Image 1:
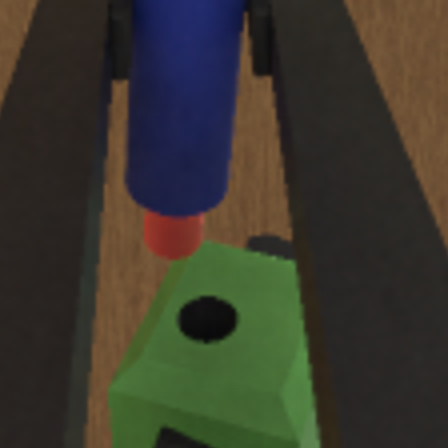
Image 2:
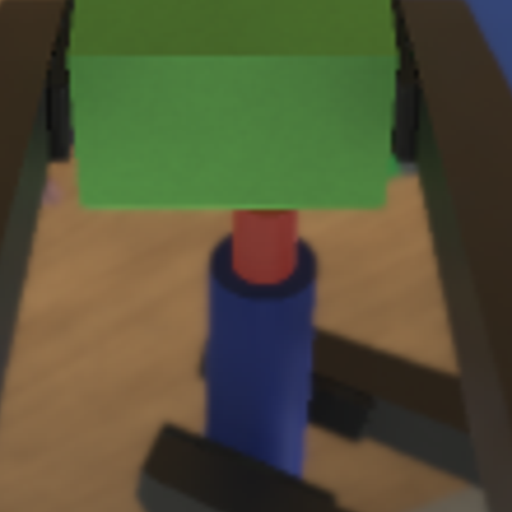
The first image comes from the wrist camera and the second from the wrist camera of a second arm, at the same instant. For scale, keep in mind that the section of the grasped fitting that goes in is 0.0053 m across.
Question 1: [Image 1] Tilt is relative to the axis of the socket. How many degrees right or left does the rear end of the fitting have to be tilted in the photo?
5° left.
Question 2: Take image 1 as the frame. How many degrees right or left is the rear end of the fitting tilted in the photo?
5° right.
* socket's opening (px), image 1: (207, 319)
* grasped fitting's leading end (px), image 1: (172, 239)
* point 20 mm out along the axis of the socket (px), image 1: (202, 159)
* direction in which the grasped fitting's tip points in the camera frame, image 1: [-0.06, 0.84, 0.54]
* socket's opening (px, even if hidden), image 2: (255, 121)
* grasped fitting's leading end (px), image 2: (267, 196)
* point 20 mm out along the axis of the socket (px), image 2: (253, 302)
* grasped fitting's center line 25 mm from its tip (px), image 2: (255, 412)
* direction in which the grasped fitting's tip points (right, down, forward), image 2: [0.03, -0.84, -0.54]
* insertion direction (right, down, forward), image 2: [0.00, -0.79, -0.61]
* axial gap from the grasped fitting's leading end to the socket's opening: 10.5 mm
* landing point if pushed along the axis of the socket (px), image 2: (268, 98)
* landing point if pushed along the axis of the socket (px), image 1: (176, 320)
